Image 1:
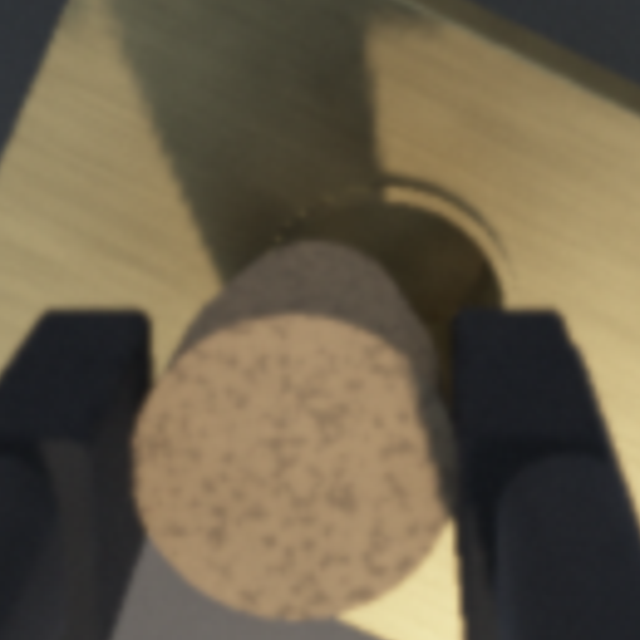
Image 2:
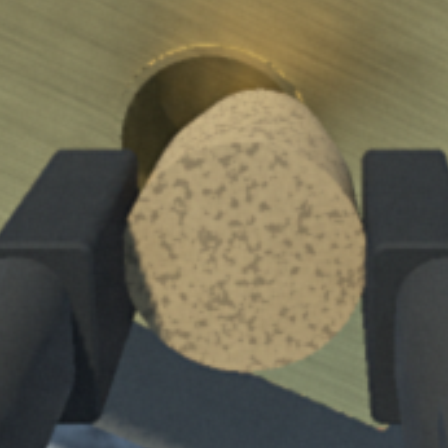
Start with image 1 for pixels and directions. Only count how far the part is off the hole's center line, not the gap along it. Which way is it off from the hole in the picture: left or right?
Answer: Left
